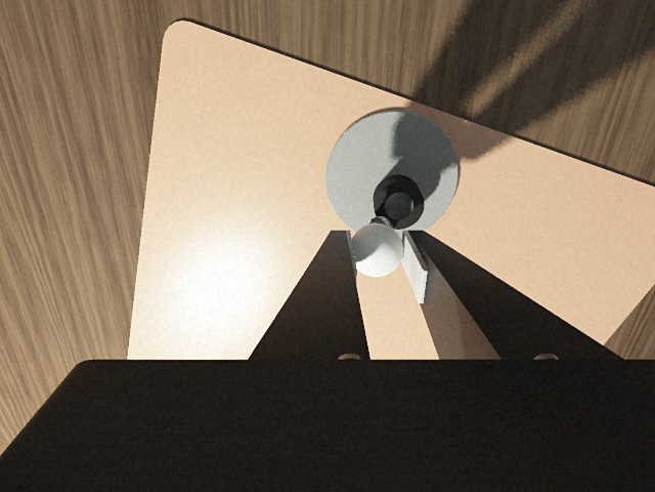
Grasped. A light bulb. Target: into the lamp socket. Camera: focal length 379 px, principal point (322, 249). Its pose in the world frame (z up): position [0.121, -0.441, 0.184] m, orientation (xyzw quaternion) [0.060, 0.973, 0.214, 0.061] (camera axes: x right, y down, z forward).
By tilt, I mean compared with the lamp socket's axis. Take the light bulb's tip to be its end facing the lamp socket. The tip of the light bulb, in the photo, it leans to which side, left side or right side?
right

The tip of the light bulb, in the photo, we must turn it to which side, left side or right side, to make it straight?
left

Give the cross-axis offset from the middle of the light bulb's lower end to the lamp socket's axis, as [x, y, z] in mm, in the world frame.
[-9.4, -8.2, 0.0]

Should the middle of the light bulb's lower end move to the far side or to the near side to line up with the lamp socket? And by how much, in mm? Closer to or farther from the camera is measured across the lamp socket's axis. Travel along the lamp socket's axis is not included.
near side, 7.2 mm

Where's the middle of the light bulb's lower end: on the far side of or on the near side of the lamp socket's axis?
far side

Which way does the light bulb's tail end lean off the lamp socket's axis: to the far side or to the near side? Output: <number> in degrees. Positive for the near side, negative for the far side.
2

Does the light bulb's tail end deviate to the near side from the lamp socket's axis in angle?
yes

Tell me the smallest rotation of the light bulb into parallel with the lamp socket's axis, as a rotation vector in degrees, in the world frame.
[-2, -6, 0]

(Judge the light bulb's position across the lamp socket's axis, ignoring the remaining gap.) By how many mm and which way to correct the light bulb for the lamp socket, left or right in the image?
10.2 mm right

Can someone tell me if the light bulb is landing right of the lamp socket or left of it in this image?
It's landing left of it.

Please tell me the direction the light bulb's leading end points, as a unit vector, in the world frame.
[-0.11, 0.03, -0.99]

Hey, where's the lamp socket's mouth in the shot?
(398, 206)

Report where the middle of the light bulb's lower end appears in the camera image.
(380, 227)

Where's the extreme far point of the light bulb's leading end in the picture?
(382, 238)

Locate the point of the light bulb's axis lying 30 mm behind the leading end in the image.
(375, 254)

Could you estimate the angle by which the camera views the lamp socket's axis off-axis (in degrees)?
19 degrees

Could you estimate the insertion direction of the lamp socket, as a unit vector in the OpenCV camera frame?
[0.09, -0.42, 0.90]

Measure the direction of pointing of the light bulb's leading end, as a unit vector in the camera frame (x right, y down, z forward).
[0.20, -0.40, 0.89]

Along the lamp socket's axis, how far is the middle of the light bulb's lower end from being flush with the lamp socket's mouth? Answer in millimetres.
3.3 mm

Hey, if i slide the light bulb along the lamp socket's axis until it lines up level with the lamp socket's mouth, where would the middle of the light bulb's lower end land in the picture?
(379, 225)

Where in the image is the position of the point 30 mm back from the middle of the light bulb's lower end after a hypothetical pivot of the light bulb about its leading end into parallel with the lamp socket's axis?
(383, 256)
